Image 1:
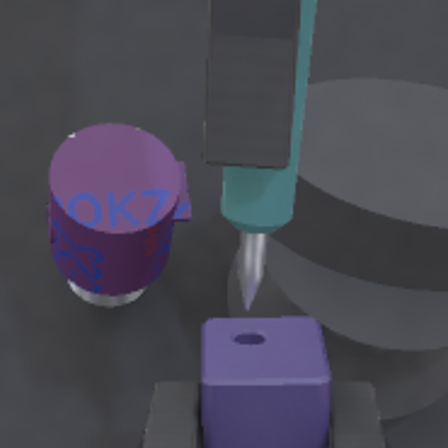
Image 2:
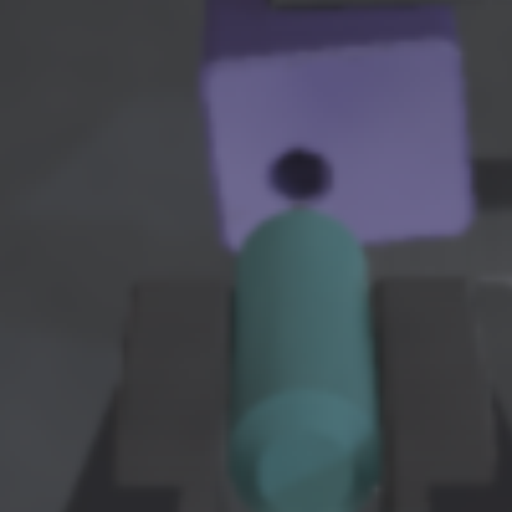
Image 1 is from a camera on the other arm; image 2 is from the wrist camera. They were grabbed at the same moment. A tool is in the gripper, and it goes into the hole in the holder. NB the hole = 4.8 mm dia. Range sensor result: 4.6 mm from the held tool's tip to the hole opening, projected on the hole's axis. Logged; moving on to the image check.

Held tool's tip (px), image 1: (247,308)
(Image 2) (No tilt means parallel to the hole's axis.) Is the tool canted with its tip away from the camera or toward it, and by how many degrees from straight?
Tip away from the camera, 5°
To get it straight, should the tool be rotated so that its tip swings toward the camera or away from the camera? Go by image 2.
Toward the camera
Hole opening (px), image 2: (299,177)
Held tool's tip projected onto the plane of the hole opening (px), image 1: (247,336)
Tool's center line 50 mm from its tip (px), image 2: (305,464)
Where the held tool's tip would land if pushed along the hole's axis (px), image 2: (299,181)
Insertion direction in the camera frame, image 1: [0.00, 0.89, 0.47]
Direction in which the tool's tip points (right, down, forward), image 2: [-0.01, -0.36, 0.93]
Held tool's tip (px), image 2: (299,204)
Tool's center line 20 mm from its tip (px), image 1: (259,181)
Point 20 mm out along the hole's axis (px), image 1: (249,211)
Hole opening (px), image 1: (249,336)
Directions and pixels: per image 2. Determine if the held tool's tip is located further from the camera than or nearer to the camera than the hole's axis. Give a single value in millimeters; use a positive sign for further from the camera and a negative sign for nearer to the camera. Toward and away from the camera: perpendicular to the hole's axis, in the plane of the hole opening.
+0.4
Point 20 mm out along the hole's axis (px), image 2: (300,284)
